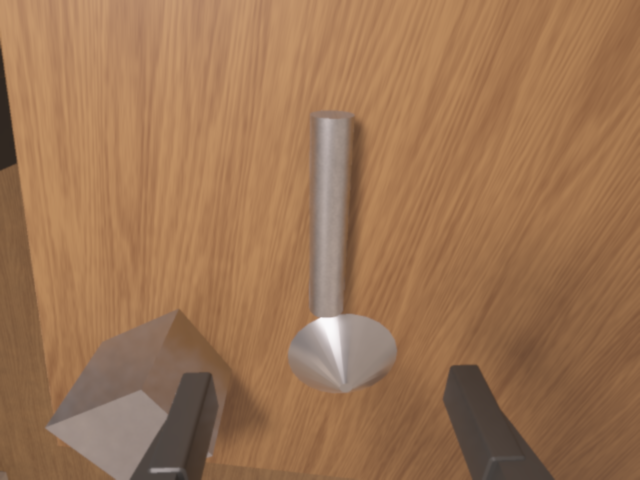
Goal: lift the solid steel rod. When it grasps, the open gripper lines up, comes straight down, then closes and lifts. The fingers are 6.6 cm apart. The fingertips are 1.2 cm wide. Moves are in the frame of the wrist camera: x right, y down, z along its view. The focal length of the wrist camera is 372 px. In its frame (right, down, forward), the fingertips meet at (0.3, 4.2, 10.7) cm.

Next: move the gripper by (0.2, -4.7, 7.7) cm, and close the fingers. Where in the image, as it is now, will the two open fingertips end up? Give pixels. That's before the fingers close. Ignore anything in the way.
(264, 231) and (397, 228)

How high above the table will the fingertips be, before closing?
2.2 cm

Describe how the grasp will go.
The fingers miss it, and close on air.

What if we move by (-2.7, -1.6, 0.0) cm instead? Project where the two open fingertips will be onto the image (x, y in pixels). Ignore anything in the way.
(123, 332) and (353, 326)

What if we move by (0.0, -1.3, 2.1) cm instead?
(233, 326) and (425, 321)

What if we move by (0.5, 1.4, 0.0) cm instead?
(234, 437) and (463, 430)

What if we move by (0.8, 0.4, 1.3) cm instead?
(252, 384) and (457, 378)

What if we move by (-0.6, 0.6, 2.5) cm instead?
(219, 378) and (406, 372)

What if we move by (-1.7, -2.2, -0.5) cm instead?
(148, 318) and (390, 312)

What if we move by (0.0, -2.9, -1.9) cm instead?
(193, 299) and (471, 292)
